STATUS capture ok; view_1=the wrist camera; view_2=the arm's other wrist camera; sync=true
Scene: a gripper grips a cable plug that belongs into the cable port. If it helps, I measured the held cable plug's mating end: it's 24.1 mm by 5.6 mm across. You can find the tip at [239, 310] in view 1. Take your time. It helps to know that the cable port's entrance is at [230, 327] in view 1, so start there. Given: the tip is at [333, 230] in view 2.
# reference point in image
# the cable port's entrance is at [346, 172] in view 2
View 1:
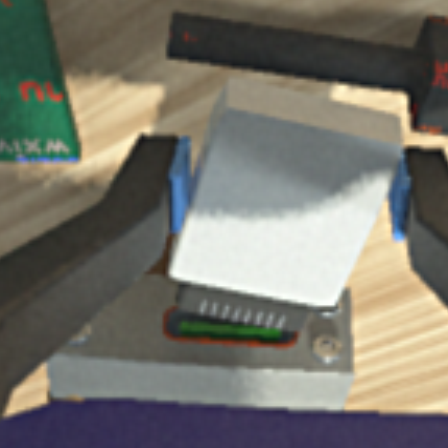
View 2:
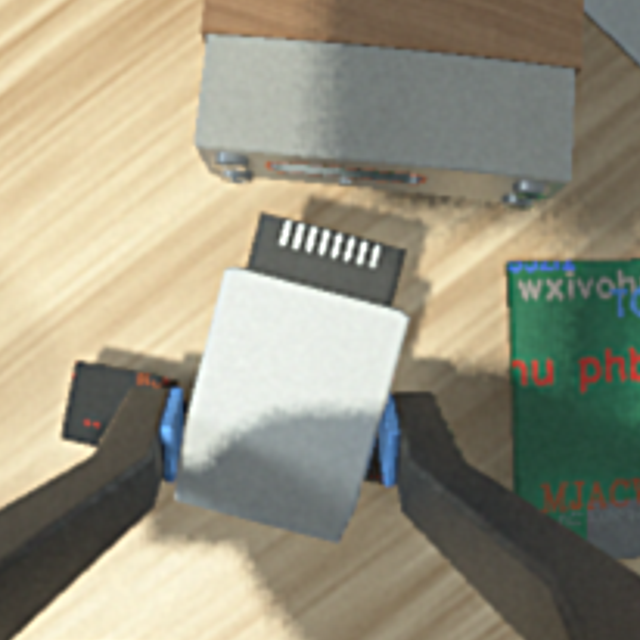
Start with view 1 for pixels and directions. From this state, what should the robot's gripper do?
Tilt the cable plug's back end 9° left and 9° towards the camera, pivoting on its tip. Shift the cable plug 1 mm left and 2 mm away from the camera. Then slide it straight in.
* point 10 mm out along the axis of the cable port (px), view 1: [234, 300]
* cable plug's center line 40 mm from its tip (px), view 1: [300, 152]
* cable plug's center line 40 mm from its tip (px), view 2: [270, 467]
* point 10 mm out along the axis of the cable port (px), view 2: [340, 232]
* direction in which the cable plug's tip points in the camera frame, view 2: [0.25, -0.96, -0.09]
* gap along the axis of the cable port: 10 mm
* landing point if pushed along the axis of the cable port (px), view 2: [339, 169]
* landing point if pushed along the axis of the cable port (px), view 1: [236, 337]

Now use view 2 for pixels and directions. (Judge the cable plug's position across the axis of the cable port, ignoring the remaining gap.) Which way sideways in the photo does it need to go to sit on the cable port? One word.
right

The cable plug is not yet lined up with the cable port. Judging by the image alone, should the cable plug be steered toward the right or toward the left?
Toward the right
